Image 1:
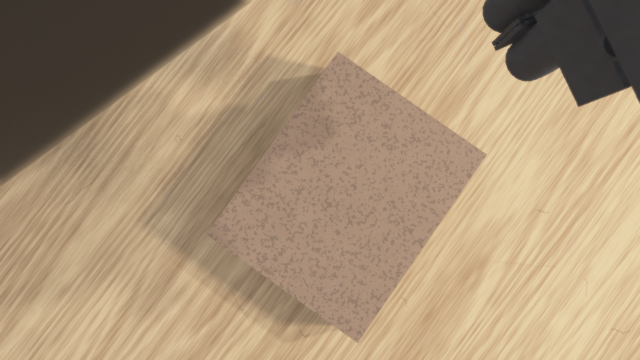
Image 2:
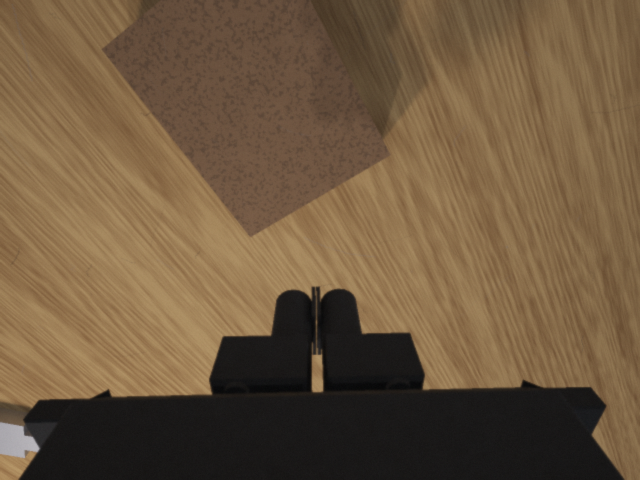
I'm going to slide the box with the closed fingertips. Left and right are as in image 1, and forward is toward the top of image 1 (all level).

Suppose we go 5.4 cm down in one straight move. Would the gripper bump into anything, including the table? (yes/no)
no
